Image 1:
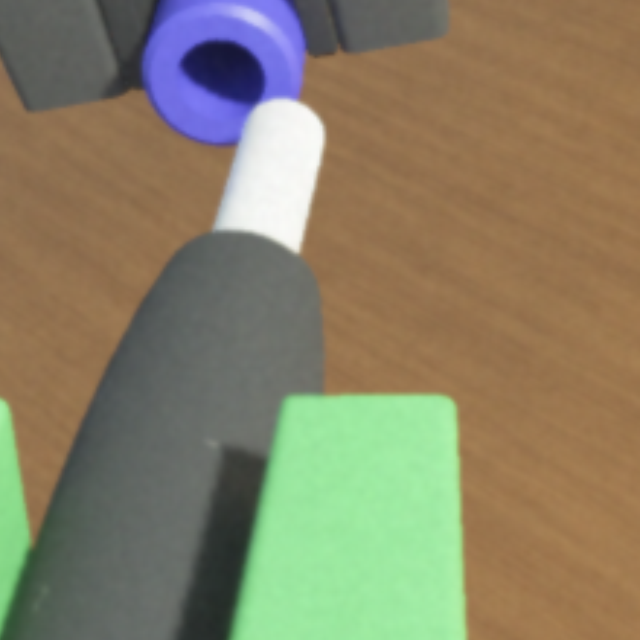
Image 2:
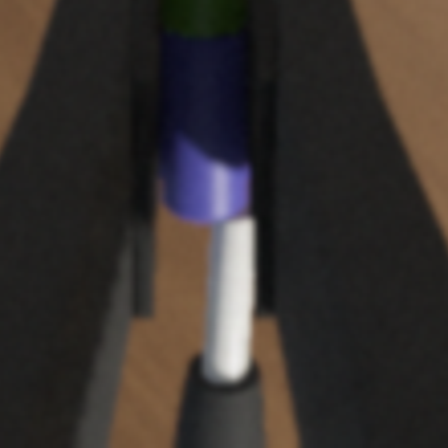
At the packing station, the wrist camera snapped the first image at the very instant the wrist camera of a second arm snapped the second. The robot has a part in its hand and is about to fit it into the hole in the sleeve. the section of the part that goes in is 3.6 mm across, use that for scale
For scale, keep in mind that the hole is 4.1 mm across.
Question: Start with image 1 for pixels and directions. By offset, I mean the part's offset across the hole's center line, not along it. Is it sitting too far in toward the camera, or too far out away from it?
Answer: Too far out away from it
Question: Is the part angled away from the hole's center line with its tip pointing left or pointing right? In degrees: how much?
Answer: right, 3 deg
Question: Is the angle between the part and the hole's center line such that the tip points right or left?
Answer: right
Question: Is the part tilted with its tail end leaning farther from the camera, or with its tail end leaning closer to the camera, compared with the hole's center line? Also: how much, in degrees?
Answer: farther, 1 deg
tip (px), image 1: (283, 134)
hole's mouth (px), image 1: (220, 79)
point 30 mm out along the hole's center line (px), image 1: (142, 456)
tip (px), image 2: (234, 211)
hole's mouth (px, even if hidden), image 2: (203, 200)
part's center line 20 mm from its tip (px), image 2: (220, 430)
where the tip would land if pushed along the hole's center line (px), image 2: (234, 186)
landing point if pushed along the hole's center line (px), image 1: (286, 112)
